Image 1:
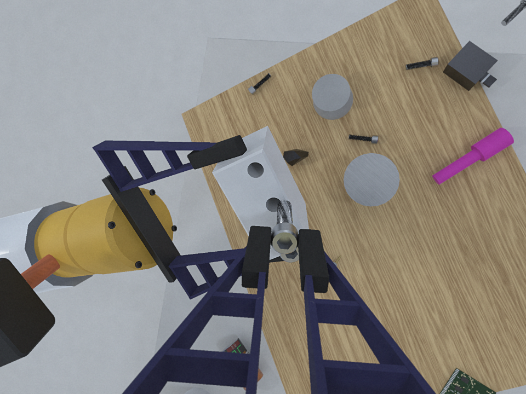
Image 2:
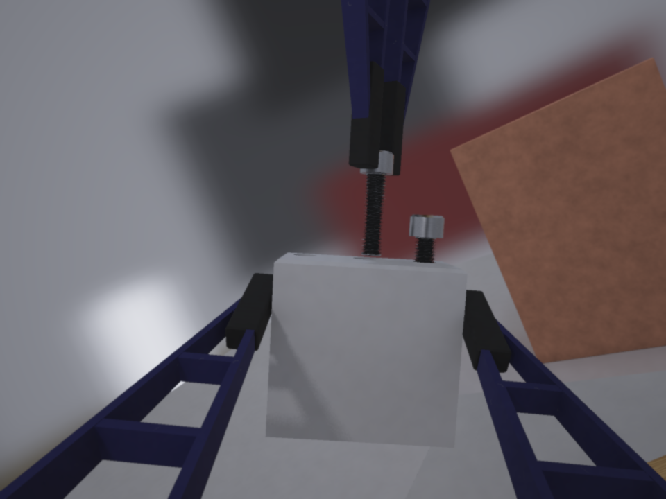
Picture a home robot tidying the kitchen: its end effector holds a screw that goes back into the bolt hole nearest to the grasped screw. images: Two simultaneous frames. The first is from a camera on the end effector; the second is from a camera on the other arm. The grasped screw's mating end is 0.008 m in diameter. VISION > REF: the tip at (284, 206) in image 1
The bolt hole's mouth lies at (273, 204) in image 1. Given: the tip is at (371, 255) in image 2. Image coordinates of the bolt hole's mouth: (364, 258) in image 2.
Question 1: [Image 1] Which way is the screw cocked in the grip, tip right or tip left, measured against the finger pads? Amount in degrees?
0°
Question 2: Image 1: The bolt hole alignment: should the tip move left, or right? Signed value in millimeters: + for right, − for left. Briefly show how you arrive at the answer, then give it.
Tip at (284, 206), bolt hole at (273, 204)
Gap along the axis ≈ 1.0 mm
Pushed straight in, it lands at (284, 205)
Its miss has a component of 10.8 px right
Scale that way ≈ 1.84 px/mm
Offset = 10.8 / 1.84 = 5.9 mm
Answer: -5.9
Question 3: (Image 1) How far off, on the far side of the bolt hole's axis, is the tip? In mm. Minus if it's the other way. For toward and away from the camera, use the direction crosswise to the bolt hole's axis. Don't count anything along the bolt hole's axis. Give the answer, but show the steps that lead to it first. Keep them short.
Image 1: tip at (284, 206), bolt hole at (273, 204)
Image 2: tip at (371, 255), bolt hole at (364, 258)
Let g be the gap along the axis, d the offset away from image 1's camera, and s the offset to the right in image 1
s ≈ 5.9 mm
In image 1 it looks 0.4 mm out along the axis: 0.41 g + 0.91 d - 0.03 s = 0.4
In image 2 it looks 1.5 mm out along the axis: 1.0 g - 0.03 d + 0.07 s = 1.5
Solving: g = 1.1 mm, d = 0.1 mm
Answer: 0.1
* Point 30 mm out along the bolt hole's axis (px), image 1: (272, 231)
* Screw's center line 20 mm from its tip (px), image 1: (284, 223)
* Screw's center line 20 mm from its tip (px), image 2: (374, 202)
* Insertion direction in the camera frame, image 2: [-0.06, 1.00, 0.06]
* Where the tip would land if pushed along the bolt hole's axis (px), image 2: (371, 257)
